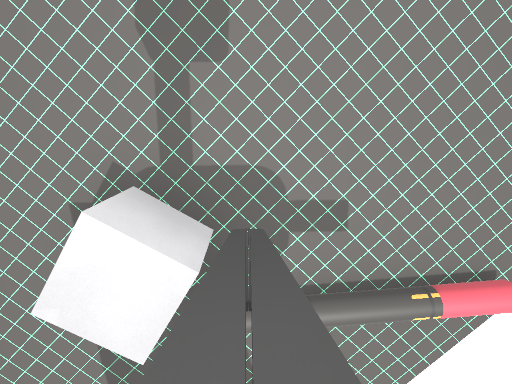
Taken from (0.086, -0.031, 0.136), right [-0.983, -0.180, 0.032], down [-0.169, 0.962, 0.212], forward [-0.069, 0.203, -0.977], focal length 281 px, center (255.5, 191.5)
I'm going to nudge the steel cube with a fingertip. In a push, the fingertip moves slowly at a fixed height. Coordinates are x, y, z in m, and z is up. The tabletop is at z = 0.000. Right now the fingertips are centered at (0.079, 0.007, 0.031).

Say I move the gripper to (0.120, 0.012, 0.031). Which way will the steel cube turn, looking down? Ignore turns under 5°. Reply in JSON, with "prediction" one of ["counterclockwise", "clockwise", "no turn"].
{"prediction": "counterclockwise"}

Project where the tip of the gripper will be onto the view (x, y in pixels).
(140, 228)
